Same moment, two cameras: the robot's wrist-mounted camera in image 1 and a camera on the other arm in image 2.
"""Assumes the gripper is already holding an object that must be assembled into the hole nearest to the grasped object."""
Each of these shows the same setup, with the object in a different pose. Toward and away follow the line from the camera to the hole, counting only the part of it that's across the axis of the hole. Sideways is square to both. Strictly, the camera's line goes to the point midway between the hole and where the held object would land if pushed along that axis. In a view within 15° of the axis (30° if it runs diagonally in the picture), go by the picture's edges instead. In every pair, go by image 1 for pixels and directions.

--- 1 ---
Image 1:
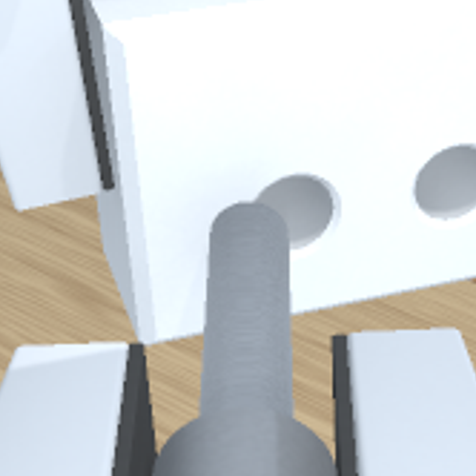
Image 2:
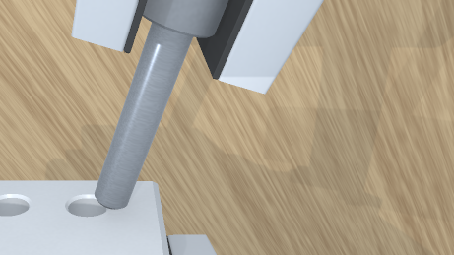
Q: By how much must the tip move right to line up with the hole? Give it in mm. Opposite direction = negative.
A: 4.8

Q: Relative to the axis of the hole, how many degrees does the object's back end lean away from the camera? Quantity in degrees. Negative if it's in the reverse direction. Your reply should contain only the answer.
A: -10

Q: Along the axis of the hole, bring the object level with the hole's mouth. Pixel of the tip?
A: [246, 226]

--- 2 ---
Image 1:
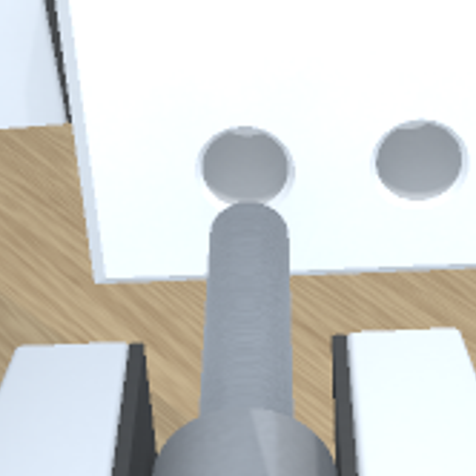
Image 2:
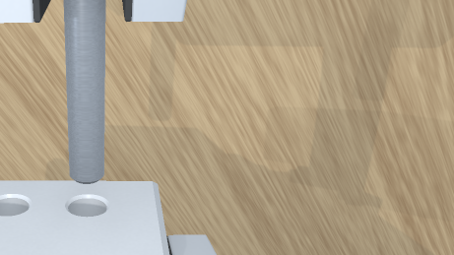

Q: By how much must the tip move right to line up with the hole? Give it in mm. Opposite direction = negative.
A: -0.6

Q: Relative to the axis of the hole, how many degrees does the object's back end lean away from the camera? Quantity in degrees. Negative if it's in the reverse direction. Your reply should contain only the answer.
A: 0

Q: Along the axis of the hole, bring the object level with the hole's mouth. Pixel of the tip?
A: [249, 209]

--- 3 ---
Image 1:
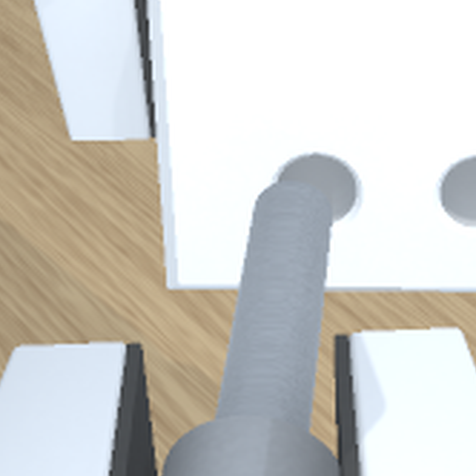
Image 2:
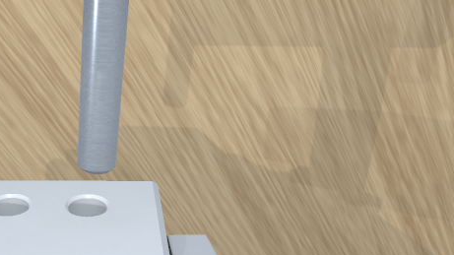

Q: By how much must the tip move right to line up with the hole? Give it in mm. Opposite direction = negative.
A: 2.3

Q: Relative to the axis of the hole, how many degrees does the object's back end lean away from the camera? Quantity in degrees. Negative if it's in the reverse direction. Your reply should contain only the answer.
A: 3

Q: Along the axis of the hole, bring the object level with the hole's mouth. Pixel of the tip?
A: [296, 153]

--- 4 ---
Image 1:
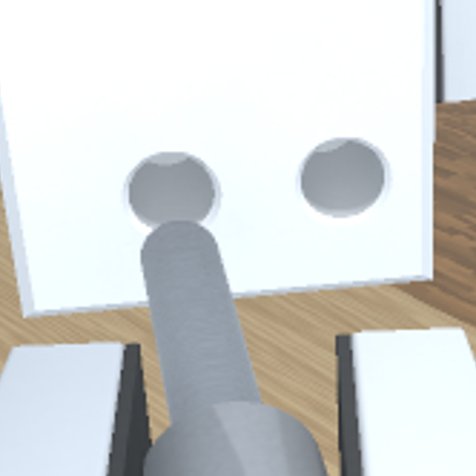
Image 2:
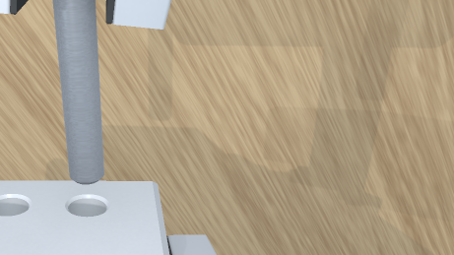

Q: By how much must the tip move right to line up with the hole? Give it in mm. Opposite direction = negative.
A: -0.1

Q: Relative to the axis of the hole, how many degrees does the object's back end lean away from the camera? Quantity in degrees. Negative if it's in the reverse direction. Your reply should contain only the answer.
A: -1

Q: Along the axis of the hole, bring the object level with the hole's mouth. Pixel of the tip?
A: [176, 229]

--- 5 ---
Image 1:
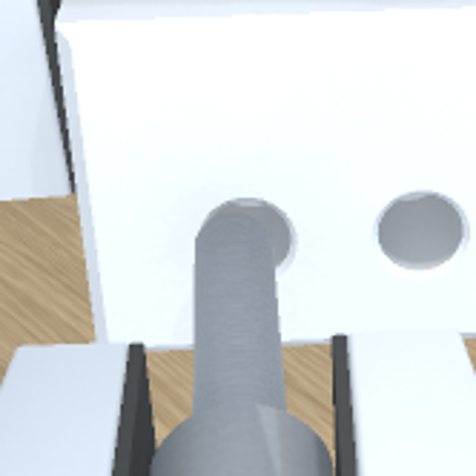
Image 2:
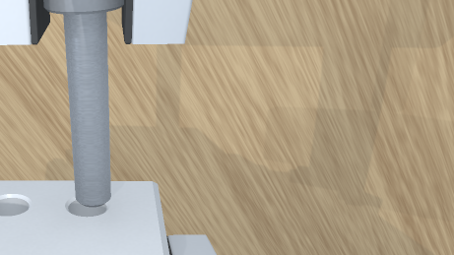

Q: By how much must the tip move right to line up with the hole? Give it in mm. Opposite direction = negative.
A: 1.5

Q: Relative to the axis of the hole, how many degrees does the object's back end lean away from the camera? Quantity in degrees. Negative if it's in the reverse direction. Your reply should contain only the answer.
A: 0

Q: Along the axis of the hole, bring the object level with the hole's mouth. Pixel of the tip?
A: [233, 236]

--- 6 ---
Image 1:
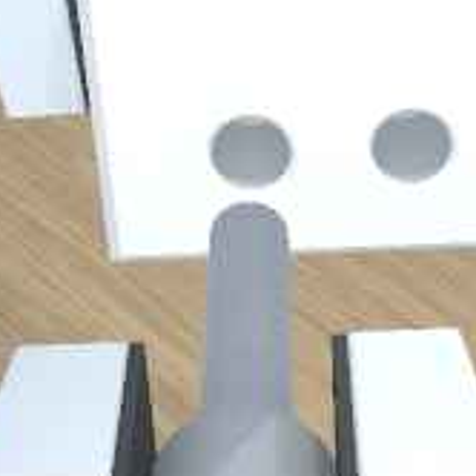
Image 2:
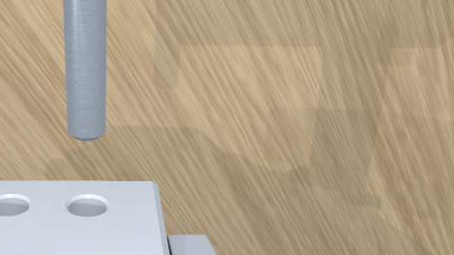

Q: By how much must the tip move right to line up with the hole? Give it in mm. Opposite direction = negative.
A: 0.0

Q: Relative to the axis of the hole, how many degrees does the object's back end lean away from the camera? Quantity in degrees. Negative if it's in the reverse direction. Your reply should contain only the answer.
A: 0

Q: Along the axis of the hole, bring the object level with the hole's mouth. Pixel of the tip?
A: [250, 157]
